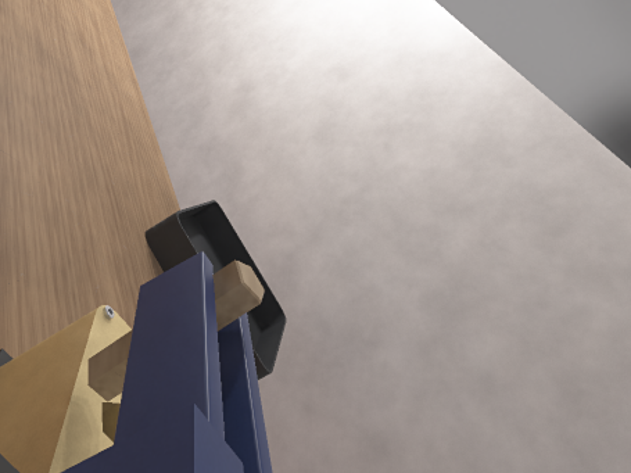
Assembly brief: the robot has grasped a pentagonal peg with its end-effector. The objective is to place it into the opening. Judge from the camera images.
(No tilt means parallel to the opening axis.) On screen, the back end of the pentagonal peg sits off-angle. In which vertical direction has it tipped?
Up
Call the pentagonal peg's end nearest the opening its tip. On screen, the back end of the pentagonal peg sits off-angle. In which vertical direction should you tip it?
Down
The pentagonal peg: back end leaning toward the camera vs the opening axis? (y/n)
Yes
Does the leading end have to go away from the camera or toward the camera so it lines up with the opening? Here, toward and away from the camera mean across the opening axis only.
Away
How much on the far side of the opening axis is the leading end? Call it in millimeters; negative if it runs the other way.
-9
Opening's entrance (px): (115,423)
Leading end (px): (100,379)
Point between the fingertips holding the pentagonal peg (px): (194,300)
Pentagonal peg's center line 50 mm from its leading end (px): (223,298)
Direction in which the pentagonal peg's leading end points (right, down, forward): [-0.79, 0.58, 0.23]
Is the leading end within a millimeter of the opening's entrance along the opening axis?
No
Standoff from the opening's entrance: 7 mm
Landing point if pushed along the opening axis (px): (83,389)
